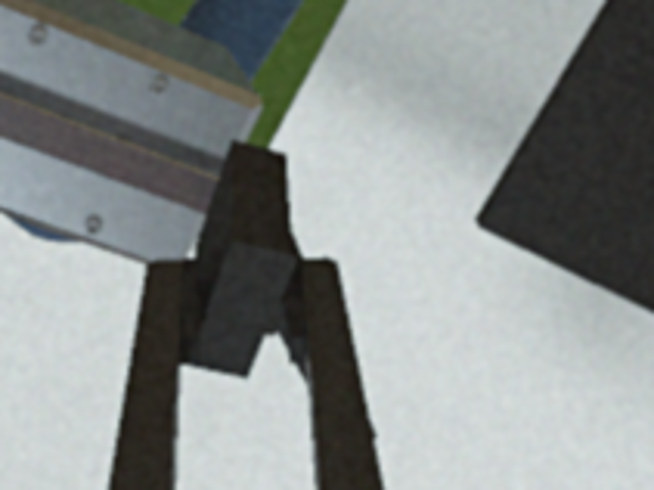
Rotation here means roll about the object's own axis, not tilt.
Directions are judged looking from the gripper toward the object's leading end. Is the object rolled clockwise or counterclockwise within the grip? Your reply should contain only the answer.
Clockwise
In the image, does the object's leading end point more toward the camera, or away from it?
Away
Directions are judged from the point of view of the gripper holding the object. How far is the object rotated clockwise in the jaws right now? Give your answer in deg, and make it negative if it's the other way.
+17
